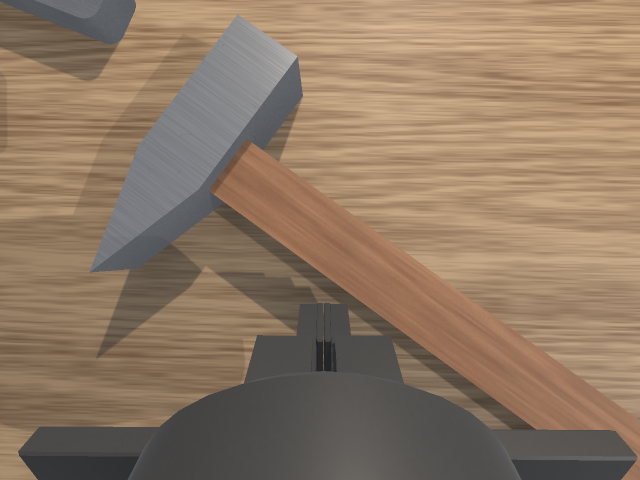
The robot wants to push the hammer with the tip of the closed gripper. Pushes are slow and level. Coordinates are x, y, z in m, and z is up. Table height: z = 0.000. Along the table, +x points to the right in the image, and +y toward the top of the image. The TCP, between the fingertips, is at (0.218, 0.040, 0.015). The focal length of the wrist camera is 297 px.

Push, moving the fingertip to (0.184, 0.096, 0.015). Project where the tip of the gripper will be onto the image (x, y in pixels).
(234, 167)

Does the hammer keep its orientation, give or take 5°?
No
